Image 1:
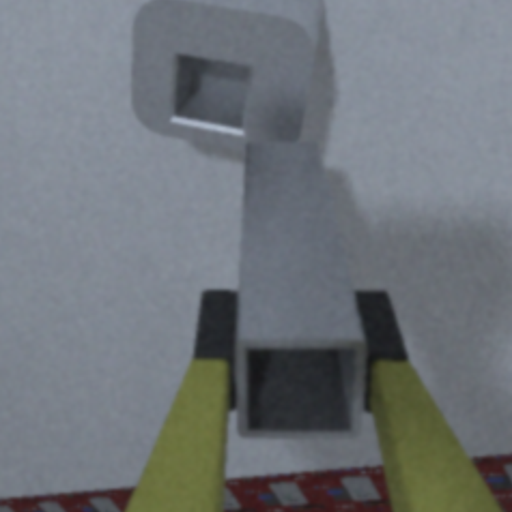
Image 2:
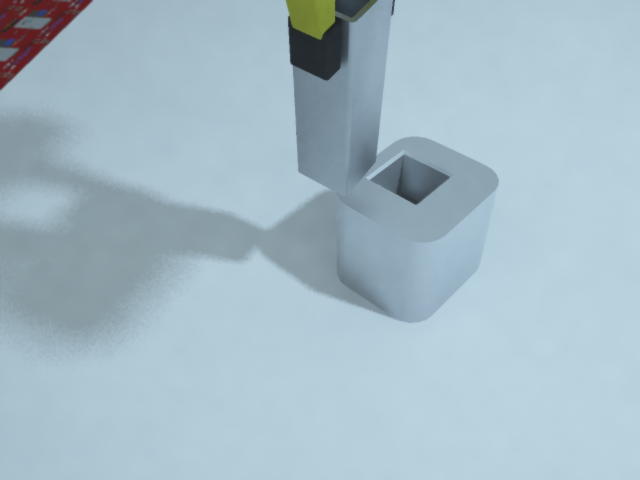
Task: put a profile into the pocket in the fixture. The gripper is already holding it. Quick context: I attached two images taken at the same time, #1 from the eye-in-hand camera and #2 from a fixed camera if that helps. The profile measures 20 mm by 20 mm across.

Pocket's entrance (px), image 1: [209, 94]
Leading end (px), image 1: [282, 175]
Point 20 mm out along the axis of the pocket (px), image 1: [191, 132]
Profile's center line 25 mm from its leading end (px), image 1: [286, 229]
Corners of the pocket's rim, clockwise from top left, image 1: [176, 56], [249, 69], [241, 131], [172, 118]
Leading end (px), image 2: [337, 165]
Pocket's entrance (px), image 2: [409, 176]
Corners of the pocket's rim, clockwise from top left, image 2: [369, 177], [404, 151], [450, 174], [415, 202]
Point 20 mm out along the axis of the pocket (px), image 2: [414, 130]
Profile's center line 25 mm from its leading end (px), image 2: [338, 112]
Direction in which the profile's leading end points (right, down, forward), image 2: [0.01, 0.55, 0.83]
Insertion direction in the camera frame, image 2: [0.02, 0.71, 0.70]
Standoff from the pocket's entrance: 12.2 mm
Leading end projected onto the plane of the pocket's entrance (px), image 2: [337, 192]
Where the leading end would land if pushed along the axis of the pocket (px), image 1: [287, 150]
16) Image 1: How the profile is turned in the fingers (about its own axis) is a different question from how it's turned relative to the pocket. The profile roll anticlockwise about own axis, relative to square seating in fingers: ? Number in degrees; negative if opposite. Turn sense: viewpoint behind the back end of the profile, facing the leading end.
0.0
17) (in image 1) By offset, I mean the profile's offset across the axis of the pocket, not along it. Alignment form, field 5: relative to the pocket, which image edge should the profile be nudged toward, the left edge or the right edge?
Left edge
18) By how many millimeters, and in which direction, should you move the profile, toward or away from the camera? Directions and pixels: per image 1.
9.6 mm toward the camera
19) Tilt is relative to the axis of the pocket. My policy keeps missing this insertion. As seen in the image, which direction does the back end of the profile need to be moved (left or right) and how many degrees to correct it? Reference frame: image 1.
Left, 6.6 degrees
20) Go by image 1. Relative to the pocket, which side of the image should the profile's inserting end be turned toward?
Right
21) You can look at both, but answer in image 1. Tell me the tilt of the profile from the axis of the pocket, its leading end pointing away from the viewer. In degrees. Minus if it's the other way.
9.8
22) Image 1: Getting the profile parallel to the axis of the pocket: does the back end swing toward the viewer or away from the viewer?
Away
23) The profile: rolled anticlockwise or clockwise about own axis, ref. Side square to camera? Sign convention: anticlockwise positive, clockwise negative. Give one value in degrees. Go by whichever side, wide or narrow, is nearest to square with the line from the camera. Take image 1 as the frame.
-4.6
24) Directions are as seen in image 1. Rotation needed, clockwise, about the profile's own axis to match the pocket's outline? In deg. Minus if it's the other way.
7.9
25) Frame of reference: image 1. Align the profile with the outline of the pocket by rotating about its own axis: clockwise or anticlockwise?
Clockwise
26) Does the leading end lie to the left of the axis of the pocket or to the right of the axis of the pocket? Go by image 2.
Left
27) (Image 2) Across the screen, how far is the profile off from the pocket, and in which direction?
25.6 mm to the left
